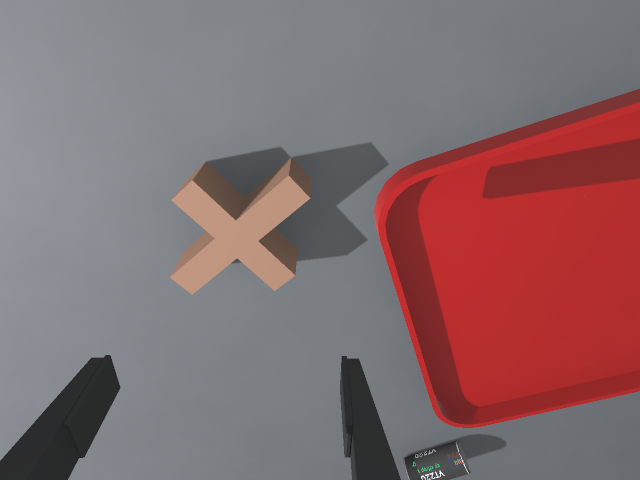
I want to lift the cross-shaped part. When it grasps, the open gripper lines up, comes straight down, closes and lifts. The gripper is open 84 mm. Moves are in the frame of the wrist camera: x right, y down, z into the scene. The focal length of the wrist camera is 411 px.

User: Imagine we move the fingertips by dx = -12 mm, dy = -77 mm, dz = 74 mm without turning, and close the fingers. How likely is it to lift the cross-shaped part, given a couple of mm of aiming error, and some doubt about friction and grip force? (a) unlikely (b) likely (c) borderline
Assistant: c
